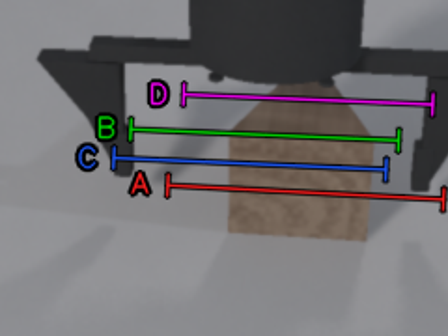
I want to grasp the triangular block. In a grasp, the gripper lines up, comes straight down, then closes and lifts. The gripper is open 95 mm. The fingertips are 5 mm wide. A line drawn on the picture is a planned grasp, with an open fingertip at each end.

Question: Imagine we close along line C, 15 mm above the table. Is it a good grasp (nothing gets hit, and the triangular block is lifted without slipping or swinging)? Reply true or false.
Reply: true
